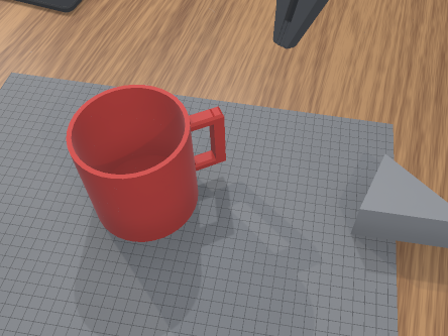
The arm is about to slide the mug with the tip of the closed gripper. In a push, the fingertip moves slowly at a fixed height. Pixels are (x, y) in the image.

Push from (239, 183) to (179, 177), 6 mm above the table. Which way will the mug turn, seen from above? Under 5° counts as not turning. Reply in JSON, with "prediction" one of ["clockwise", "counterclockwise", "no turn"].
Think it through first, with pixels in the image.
In the image, it goes mostly left.
The center of mass is at (147, 167). Projected to the push's height, it's at (153, 189).
The push's line passes above the center of mass.
Pushing left, above the center of mass, turns it counterclockwise.
Answer: {"prediction": "counterclockwise"}
